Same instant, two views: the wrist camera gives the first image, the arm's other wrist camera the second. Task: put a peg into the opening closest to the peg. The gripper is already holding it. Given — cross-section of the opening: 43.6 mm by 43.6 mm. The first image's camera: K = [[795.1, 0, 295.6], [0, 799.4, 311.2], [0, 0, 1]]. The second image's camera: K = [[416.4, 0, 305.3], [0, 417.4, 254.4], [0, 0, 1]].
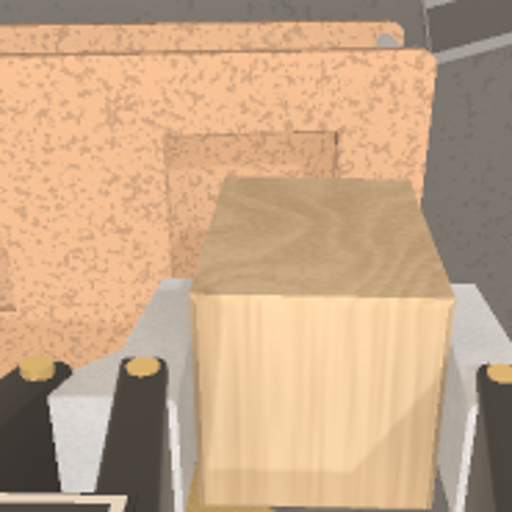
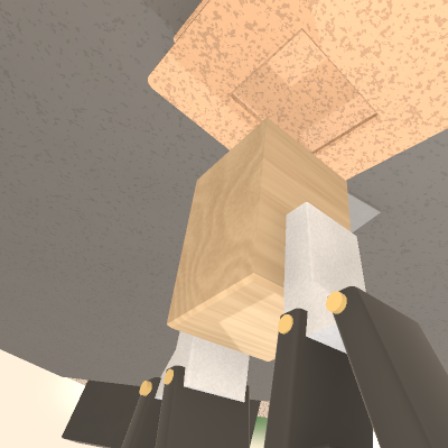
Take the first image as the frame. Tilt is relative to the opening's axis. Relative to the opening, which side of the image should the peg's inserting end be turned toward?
Left
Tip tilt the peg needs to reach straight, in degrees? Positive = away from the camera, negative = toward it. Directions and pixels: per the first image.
-8°
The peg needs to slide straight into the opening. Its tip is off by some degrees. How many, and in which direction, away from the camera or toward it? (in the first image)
8 degrees, away from the camera.
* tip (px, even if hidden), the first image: (314, 261)
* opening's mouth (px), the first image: (254, 215)
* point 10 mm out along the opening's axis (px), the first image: (258, 232)
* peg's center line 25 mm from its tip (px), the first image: (315, 309)
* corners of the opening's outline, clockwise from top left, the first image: (166, 139), (338, 133), (330, 281), (176, 290)
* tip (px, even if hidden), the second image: (272, 178)
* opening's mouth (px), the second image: (302, 106)
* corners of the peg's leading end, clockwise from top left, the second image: (201, 177), (267, 119), (342, 178), (275, 223)
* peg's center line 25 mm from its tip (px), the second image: (268, 229)
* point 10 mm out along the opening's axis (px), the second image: (297, 123)
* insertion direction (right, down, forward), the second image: [0.19, -0.83, 0.53]
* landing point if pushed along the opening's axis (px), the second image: (289, 124)
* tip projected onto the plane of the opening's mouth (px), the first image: (294, 204)
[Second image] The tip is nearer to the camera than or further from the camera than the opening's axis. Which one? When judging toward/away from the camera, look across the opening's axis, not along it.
further
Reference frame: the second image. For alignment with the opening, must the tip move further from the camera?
no
